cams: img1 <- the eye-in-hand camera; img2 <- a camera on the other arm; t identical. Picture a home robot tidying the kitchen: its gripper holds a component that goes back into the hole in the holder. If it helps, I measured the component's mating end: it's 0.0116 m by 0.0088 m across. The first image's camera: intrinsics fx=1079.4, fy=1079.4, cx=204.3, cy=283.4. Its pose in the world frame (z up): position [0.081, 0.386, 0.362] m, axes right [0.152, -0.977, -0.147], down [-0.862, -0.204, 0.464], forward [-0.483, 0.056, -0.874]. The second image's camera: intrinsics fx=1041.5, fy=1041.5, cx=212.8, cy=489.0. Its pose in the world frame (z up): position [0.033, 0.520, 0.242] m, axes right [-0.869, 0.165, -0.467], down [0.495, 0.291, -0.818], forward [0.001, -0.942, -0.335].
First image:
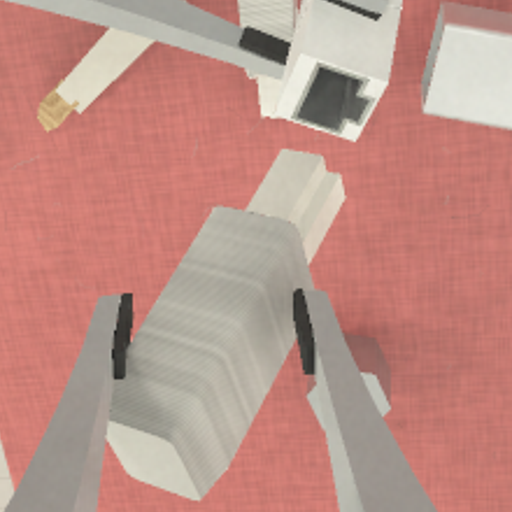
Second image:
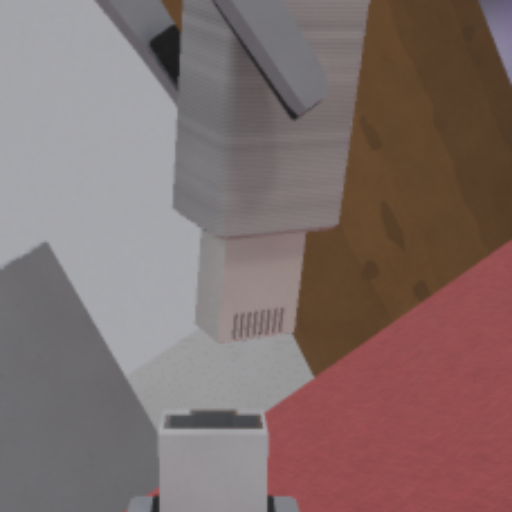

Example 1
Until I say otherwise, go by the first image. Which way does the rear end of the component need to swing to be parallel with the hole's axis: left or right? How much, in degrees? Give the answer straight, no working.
right, 14°
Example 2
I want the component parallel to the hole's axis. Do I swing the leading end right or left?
left
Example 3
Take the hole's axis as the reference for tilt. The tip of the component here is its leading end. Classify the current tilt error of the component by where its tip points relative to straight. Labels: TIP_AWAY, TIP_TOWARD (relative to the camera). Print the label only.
TIP_TOWARD
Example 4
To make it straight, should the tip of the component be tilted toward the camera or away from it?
The tip should be tilted 2° away from the camera.
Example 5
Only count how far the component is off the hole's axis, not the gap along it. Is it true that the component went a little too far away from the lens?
Yes
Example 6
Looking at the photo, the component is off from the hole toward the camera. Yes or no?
No
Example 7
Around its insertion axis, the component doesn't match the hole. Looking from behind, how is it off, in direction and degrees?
Counter-clockwise by 29°
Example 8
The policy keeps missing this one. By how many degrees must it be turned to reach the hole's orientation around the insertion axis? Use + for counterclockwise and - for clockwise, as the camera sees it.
-29°
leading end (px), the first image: [309, 178]
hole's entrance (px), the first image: [329, 99]
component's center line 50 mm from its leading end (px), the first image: [152, 454]
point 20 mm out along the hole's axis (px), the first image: [307, 200]
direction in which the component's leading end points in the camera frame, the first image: [0.45, -0.75, 0.48]
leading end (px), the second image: [244, 329]
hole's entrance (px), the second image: [213, 421]
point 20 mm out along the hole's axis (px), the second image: [213, 273]
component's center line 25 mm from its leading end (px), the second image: [262, 137]
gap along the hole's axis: 12.6 mm
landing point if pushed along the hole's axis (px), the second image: [243, 420]
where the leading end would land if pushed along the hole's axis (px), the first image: [322, 117]
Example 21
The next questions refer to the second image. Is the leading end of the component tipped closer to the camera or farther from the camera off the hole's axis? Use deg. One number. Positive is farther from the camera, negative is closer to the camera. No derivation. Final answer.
14
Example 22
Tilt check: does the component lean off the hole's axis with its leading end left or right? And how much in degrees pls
left, 4°
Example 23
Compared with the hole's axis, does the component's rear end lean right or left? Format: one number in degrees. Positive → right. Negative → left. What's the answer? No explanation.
4
